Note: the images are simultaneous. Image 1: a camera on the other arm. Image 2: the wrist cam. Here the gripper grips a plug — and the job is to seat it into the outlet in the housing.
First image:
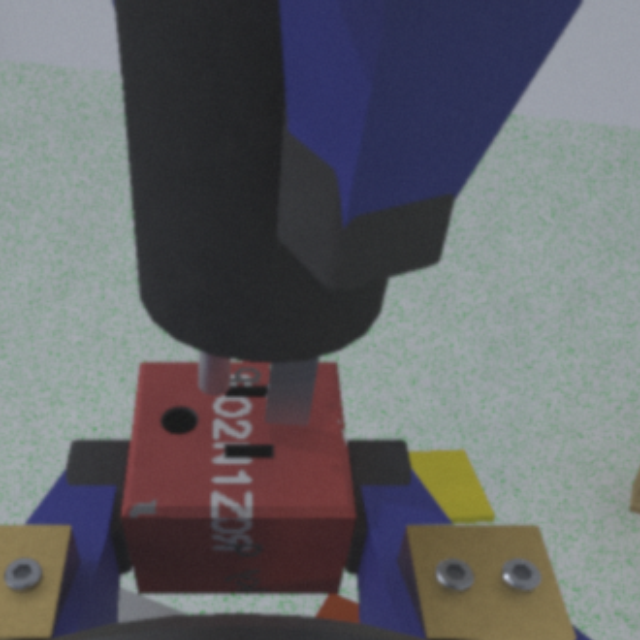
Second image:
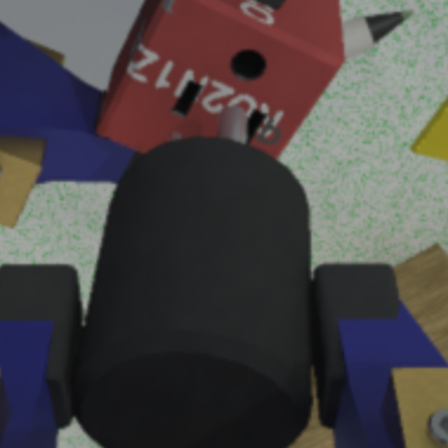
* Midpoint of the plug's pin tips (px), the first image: (252, 389)
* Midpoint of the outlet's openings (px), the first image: (216, 420)
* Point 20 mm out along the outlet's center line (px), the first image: (213, 323)
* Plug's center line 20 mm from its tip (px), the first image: (261, 280)
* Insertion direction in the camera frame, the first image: [0.01, 0.62, 0.78]
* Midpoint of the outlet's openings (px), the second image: (232, 91)
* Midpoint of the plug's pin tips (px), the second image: (216, 139)
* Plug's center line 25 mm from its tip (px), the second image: (206, 240)
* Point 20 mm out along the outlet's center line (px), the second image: (227, 161)
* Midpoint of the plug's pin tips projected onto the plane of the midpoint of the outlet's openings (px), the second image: (218, 115)
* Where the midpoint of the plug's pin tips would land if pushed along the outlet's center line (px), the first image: (252, 419)
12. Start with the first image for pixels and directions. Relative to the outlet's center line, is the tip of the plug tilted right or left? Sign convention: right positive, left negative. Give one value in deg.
-2
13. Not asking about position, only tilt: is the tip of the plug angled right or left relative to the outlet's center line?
Left
